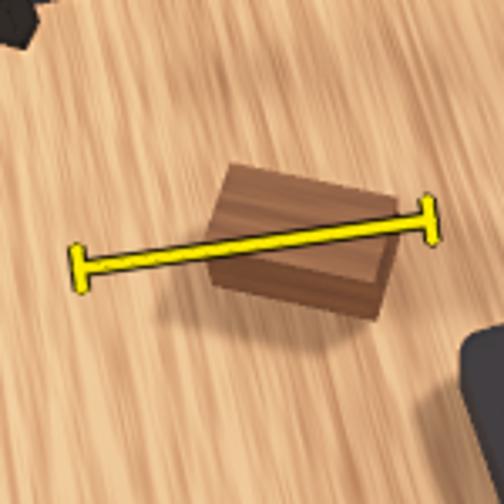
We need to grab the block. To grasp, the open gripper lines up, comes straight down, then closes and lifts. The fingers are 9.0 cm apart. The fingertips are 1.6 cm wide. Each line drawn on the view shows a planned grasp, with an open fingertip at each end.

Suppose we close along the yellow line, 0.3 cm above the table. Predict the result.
It's held firmly, and lifts cleanly.
